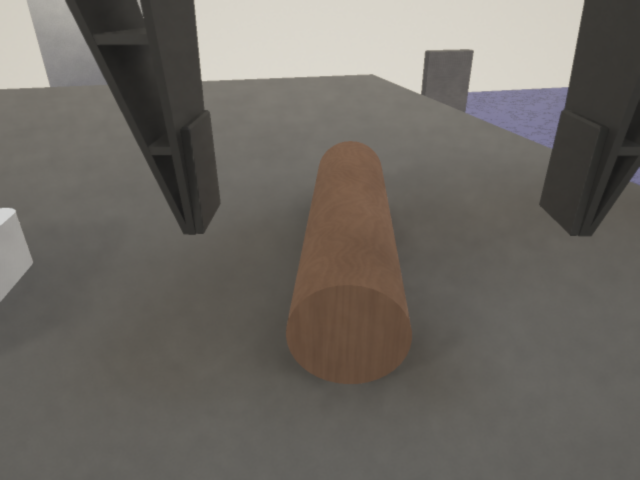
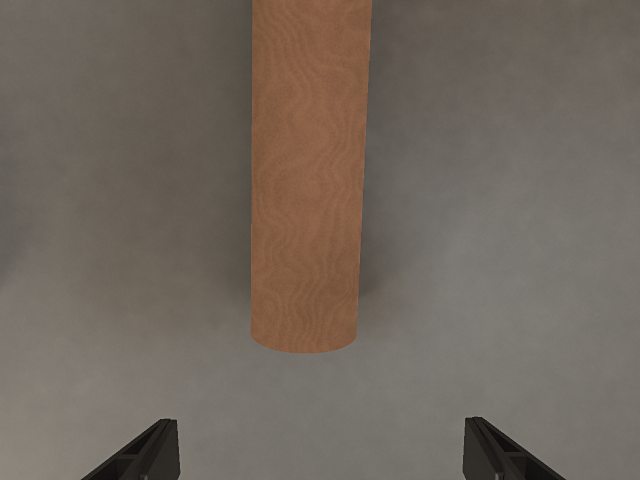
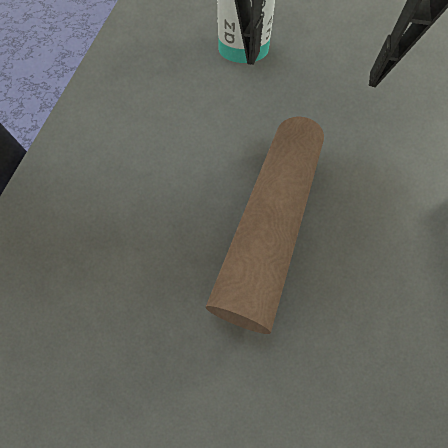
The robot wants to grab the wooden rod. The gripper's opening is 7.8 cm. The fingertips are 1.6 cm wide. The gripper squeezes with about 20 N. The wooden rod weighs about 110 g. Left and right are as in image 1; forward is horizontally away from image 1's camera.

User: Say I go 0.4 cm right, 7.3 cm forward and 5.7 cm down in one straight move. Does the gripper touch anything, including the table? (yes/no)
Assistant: no
